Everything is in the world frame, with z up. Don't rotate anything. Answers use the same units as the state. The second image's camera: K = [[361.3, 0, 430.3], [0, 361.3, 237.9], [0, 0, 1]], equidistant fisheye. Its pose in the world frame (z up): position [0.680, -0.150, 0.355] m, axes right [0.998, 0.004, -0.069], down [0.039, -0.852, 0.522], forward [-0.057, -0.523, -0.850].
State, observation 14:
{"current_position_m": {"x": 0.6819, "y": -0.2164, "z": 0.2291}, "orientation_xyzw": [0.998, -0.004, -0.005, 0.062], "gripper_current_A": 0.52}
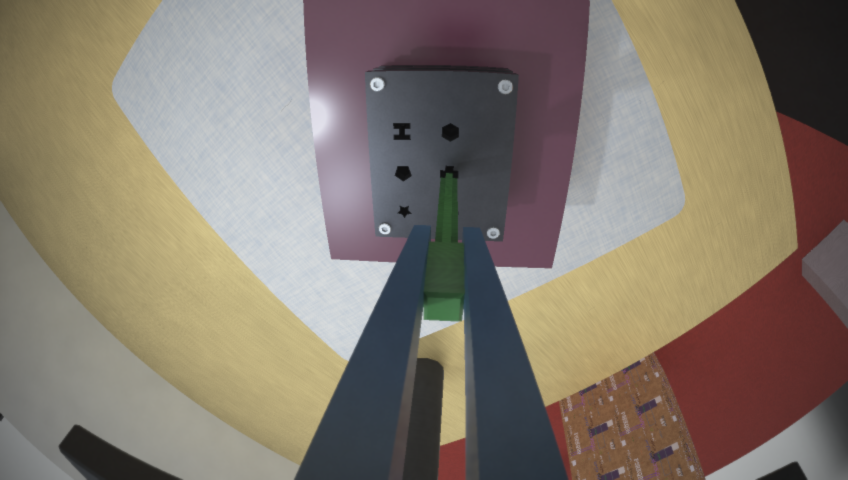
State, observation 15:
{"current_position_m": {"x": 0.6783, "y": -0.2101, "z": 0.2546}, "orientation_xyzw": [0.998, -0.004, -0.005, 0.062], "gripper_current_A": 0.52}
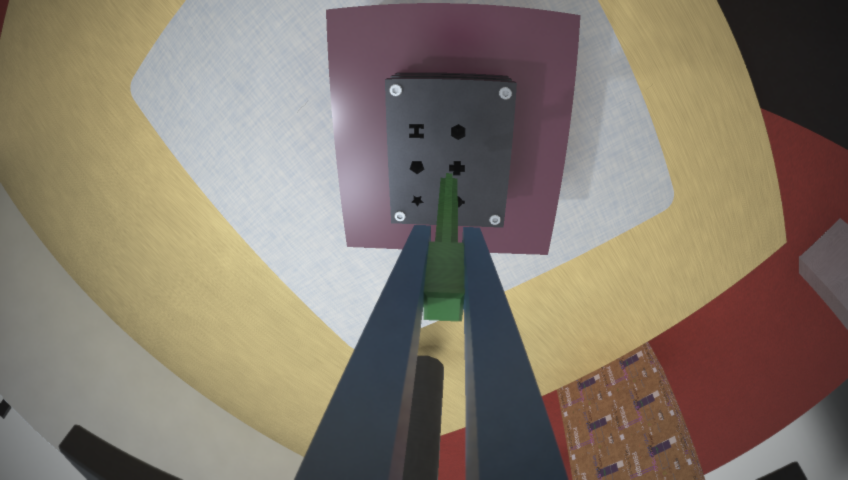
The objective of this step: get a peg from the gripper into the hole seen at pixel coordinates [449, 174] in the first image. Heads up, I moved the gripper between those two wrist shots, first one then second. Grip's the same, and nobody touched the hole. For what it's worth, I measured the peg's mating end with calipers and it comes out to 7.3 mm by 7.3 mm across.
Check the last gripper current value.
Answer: 0.52 A
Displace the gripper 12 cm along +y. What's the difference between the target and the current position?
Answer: {"x": 0.0000, "y": 0.1200, "z": 0.0000}
